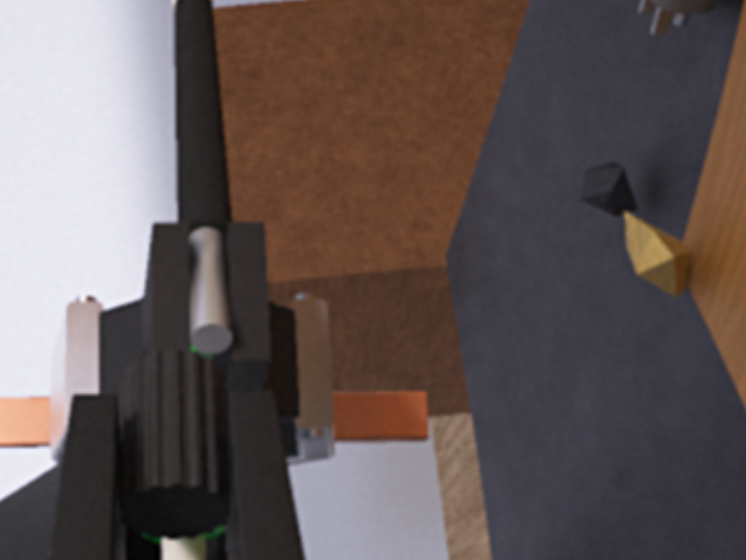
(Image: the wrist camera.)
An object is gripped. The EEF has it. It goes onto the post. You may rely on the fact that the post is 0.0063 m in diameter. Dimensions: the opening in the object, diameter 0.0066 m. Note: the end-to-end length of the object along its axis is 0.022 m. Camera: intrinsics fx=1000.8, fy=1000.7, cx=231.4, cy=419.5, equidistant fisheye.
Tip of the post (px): x=211, y=339
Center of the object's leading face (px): x=173, y=381
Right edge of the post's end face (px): x=231, y=338
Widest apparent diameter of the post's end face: 41 px
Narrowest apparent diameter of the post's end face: 30 px
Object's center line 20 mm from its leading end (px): x=174, y=501
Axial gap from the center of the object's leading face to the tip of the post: 11.4 mm
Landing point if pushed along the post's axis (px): x=172, y=328

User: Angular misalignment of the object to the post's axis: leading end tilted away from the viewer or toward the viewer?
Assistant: Toward

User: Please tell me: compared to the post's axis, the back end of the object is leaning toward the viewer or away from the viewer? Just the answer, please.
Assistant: Away

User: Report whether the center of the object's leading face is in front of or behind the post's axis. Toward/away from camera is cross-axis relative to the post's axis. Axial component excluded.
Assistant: In front

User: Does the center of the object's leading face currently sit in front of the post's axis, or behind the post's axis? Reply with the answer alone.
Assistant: In front
